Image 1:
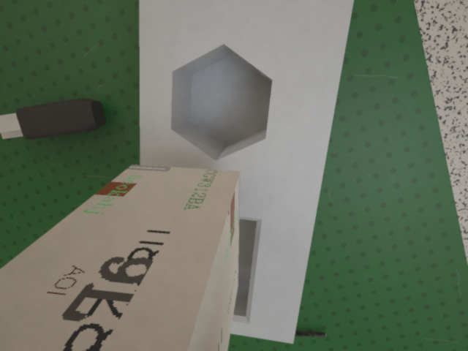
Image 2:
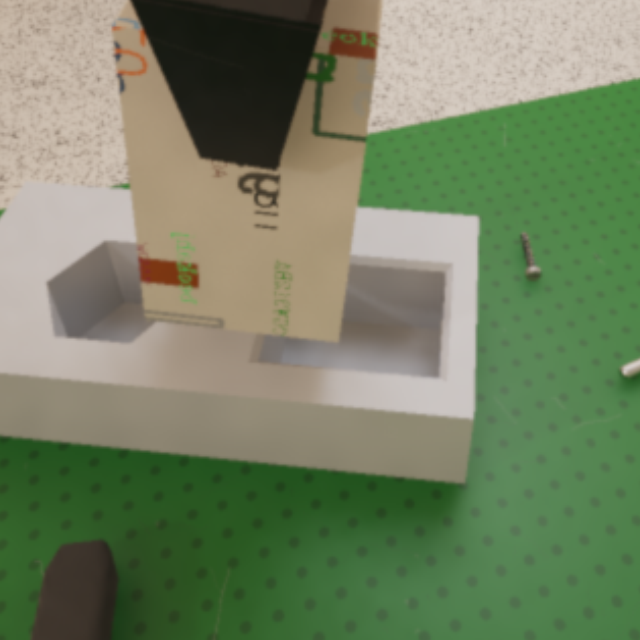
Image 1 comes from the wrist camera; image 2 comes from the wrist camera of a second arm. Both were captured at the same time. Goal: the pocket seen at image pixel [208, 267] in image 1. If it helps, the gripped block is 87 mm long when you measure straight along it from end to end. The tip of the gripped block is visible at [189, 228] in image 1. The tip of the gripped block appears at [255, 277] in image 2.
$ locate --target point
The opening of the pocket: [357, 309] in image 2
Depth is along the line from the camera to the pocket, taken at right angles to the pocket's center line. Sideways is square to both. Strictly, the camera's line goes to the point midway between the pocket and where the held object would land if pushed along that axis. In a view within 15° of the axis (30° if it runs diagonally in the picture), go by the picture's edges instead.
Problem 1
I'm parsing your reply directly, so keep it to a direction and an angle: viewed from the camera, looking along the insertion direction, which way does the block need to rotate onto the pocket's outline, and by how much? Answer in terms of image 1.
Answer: clockwise 3°
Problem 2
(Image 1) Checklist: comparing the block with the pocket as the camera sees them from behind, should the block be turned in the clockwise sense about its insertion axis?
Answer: Yes
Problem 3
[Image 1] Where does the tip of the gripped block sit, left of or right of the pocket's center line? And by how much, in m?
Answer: Left, 0.0138 m
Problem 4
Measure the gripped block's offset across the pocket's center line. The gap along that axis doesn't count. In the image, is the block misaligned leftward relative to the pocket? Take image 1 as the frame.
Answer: Yes
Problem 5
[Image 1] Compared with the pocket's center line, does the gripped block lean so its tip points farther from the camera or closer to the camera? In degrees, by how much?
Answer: Closer, 6 degrees
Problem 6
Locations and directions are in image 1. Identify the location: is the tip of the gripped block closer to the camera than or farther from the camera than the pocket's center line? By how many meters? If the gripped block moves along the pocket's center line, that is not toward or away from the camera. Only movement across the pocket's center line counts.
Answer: Closer, 0.0240 m
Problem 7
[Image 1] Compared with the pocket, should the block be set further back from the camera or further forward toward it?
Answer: Further back
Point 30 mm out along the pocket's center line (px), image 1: [191, 315]
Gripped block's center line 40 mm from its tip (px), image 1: [146, 314]
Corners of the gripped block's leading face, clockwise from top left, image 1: [135, 166], [238, 172], [236, 282], [148, 274]
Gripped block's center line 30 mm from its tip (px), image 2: [257, 196]
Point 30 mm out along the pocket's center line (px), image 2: [355, 235]
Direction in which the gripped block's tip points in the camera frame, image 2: [-0.12, 0.76, 0.64]
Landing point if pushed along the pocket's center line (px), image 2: [260, 316]
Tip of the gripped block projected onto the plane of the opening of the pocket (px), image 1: [199, 211]
